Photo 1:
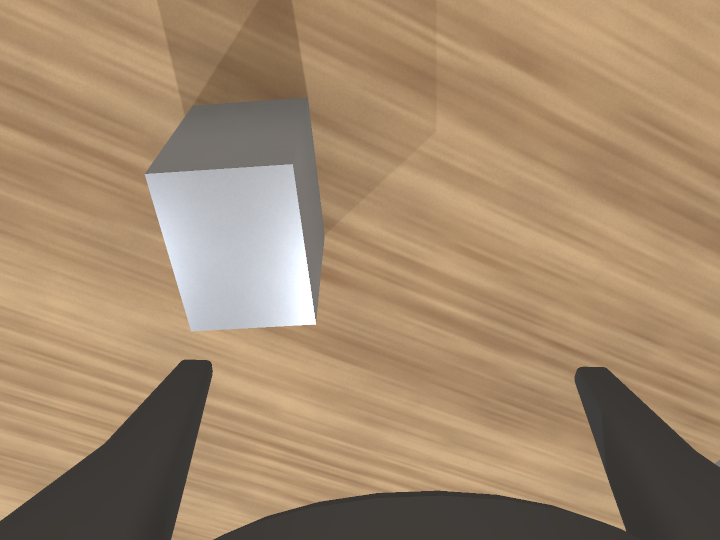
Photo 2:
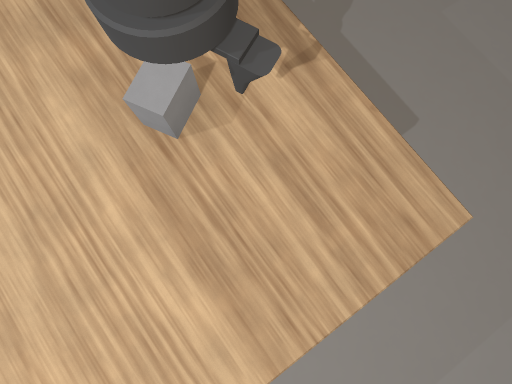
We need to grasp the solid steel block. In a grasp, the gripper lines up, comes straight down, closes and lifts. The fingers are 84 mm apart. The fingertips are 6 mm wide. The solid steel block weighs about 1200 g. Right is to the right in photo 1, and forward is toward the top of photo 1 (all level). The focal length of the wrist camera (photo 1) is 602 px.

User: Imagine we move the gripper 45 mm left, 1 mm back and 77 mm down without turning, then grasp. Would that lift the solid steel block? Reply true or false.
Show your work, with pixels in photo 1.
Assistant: Open fingertips: (126, 210) and (375, 216)
Their height above the table: 38 mm
Way in: clear.
The fingers overlap it by 21 mm from their tips.
Width at the pads: 43 mm
Once gripped, the pads press on it about 5° from head-on.
Weight: about 1200 g
Center of mass: (251, 210), 4 mm horizontally from the middle of where it's gripped
The pads can hold that.
Answer: true

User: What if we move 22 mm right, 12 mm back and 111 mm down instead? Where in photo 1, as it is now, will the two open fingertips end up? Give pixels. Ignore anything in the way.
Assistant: (330, 195) and (543, 200)

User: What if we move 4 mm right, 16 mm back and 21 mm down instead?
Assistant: (249, 356) and (553, 362)
